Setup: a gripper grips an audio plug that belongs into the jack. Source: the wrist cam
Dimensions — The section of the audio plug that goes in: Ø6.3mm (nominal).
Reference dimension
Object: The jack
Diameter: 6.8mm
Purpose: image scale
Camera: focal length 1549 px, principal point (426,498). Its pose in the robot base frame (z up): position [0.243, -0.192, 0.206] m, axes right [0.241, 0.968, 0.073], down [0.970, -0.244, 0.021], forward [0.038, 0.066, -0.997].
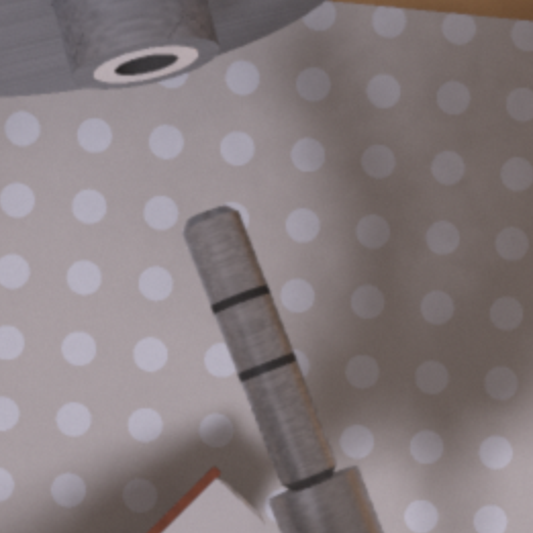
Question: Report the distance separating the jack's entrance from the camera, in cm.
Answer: 16.9 cm

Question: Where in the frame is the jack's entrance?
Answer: (146,64)

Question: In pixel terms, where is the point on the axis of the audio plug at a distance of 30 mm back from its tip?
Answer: (312,482)

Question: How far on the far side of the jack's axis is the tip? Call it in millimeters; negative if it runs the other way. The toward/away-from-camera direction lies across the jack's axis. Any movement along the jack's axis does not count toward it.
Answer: -0.9

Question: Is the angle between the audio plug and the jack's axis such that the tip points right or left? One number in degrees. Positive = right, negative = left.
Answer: -7

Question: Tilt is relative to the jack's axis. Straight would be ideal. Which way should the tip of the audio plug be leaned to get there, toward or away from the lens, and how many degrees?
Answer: Away from the lens, 3°

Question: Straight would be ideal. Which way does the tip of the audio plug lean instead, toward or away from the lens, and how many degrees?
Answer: Toward the lens, 3°

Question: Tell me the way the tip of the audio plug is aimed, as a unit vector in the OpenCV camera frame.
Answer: [-0.36, -0.93, -0.10]

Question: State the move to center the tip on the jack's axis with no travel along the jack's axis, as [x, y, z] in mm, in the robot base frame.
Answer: [0.0, -2.3, -0.9]

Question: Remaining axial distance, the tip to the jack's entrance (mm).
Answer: 16.5 mm

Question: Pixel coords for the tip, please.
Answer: (206,213)

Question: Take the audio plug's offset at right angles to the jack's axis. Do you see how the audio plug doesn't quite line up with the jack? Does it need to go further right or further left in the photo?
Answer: It needs to go further left.

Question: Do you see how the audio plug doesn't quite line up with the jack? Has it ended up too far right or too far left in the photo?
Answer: It's ended up too far right.

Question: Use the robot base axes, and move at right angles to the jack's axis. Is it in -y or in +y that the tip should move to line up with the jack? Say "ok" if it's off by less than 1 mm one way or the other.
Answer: -y

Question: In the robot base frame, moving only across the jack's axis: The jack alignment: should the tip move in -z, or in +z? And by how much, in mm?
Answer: -z, 0.9 mm

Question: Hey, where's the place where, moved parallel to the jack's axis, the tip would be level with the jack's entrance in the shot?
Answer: (167,57)

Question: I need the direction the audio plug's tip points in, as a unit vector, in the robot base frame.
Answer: [-0.99, -0.13, 0.06]

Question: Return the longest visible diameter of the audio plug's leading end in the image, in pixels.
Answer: 43 px

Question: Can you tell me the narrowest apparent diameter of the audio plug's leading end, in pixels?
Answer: 5 px

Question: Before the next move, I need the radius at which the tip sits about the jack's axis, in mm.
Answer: 2.5 mm
